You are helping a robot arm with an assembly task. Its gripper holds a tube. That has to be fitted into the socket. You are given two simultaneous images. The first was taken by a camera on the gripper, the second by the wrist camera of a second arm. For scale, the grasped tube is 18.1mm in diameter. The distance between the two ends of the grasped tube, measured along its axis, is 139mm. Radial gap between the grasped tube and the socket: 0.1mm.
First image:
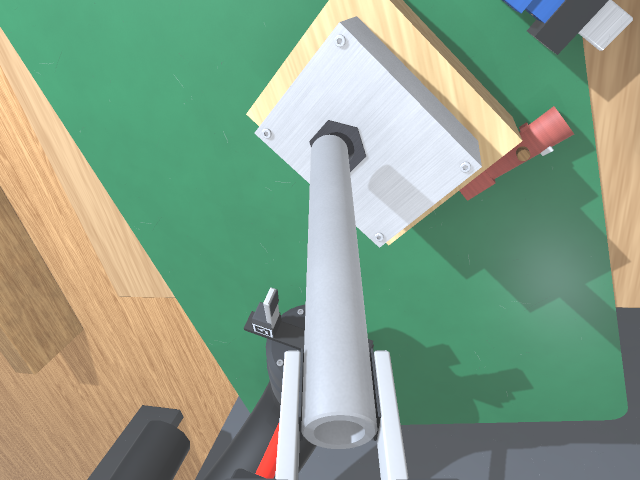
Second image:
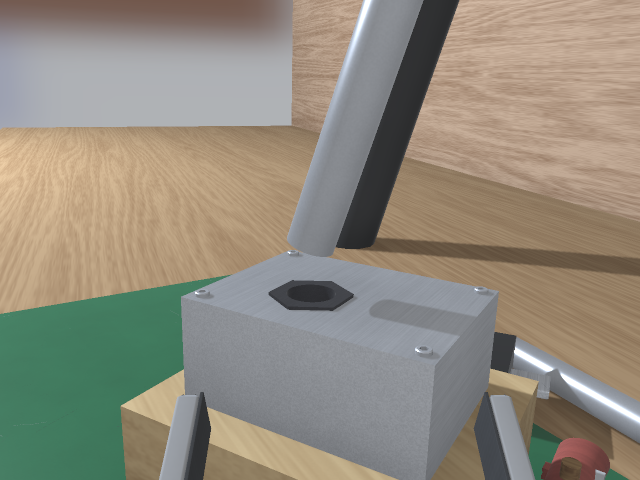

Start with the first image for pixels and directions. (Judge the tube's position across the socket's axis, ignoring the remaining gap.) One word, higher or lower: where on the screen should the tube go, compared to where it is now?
lower
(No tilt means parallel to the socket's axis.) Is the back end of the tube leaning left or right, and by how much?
Right, 15°
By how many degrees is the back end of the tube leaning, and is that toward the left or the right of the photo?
15°, toward the right.
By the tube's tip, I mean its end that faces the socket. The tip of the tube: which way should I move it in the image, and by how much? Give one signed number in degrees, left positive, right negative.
-15°
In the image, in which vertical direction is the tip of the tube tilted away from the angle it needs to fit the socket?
Up
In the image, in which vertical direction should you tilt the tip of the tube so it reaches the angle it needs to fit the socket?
Down
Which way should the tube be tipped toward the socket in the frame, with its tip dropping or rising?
dropping
